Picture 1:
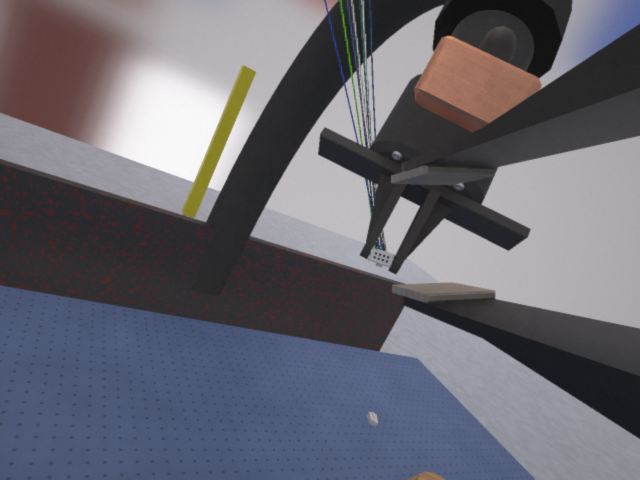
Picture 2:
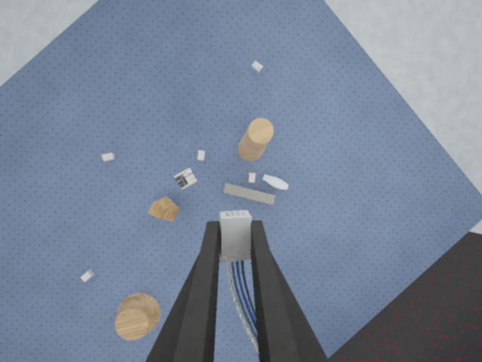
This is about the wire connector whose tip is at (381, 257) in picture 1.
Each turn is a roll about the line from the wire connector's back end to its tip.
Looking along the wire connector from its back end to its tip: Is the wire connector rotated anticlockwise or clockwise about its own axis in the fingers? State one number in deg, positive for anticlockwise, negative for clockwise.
-9

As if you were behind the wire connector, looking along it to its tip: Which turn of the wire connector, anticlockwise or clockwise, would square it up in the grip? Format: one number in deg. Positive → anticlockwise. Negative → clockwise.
9
